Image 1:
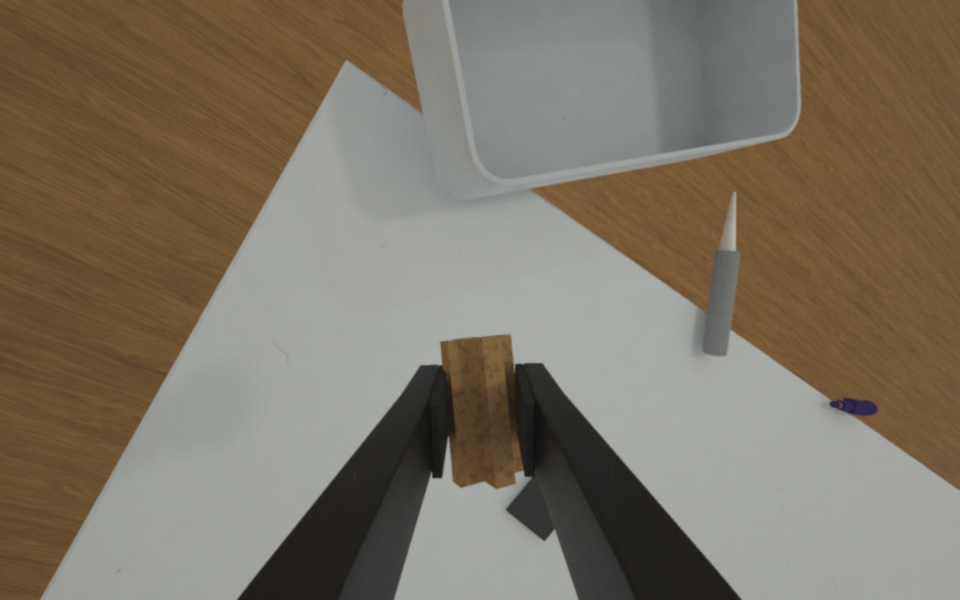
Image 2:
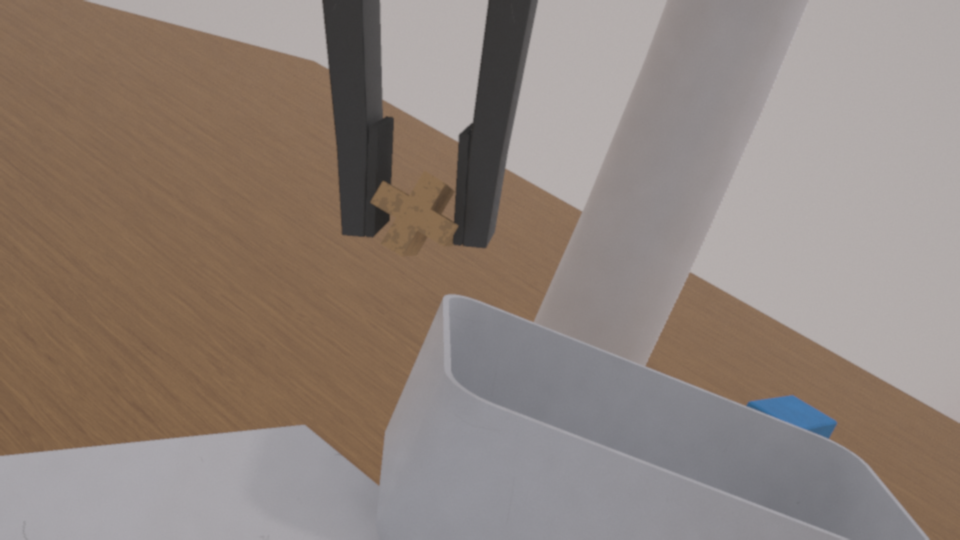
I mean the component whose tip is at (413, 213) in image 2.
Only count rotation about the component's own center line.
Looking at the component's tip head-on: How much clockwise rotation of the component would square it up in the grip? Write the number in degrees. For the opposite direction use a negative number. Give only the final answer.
-26
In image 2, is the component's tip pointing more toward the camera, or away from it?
Toward
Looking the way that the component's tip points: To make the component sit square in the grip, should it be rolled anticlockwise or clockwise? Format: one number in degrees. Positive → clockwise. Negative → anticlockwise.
26
